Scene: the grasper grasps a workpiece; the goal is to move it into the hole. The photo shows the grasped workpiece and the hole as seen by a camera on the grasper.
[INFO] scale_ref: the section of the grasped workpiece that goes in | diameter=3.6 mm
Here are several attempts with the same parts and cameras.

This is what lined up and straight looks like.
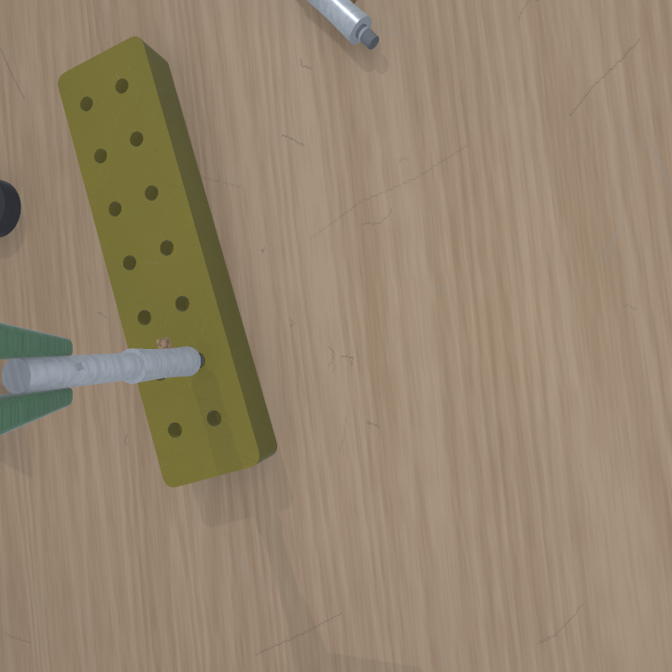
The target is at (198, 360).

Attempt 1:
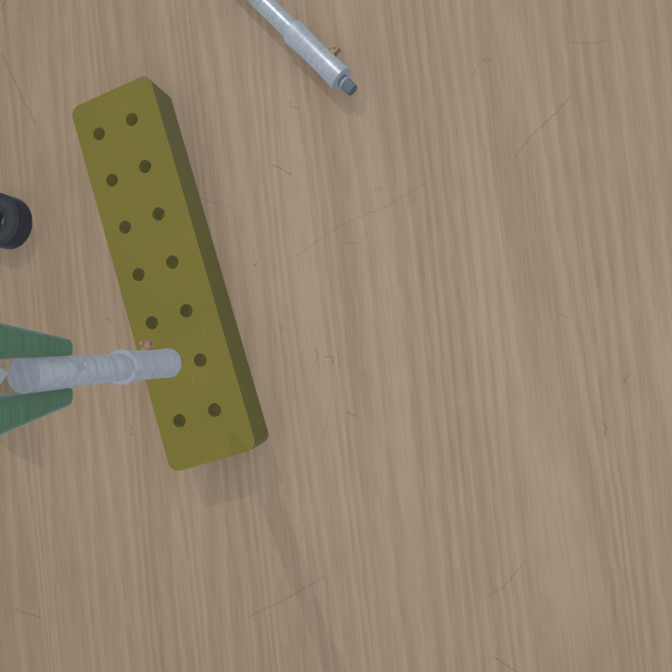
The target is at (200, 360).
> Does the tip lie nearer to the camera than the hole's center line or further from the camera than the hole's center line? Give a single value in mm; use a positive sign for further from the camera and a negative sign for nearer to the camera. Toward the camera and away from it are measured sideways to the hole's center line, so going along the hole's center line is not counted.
-3.1
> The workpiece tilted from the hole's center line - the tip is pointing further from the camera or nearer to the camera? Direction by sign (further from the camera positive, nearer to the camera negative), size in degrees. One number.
4
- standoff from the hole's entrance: 20.1 mm

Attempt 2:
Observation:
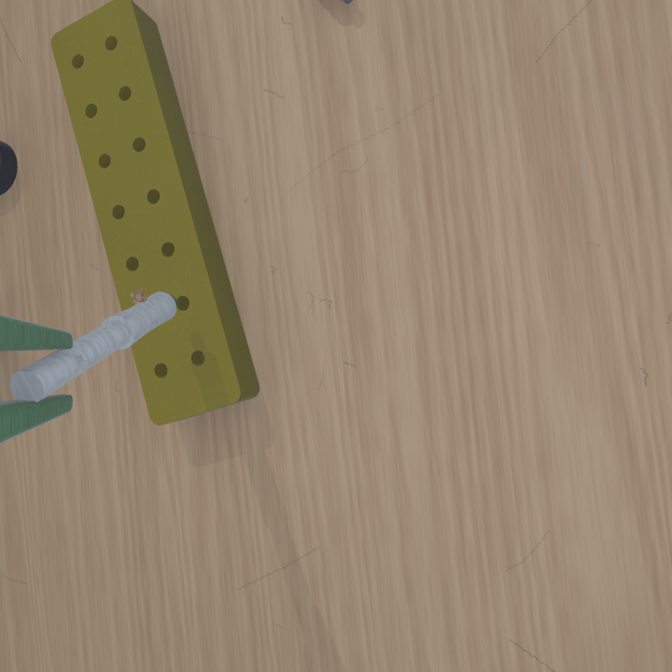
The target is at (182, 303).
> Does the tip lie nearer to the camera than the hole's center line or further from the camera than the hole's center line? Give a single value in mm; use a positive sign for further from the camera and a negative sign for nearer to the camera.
-1.0
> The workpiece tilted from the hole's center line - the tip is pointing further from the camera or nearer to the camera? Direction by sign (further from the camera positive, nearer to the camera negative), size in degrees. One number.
11
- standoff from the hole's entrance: 7.4 mm

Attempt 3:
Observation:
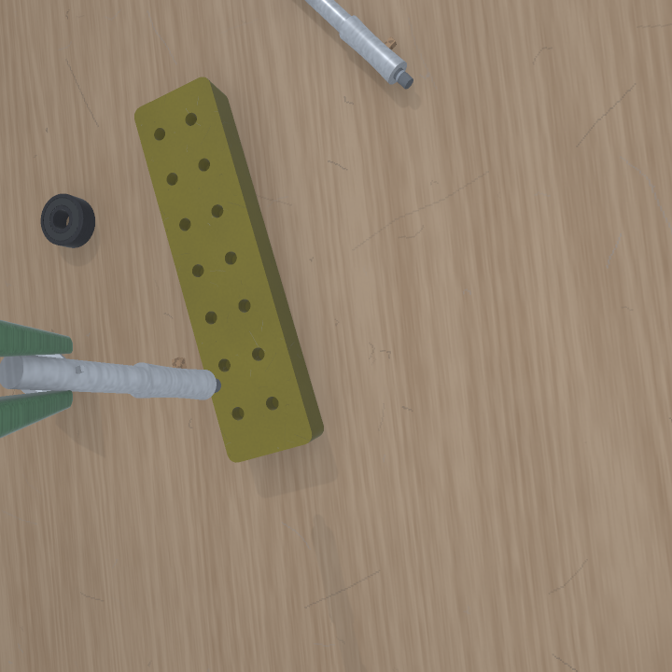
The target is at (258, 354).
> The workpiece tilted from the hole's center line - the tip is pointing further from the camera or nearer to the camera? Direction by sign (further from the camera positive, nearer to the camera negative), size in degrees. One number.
-5
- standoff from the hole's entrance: 27.5 mm
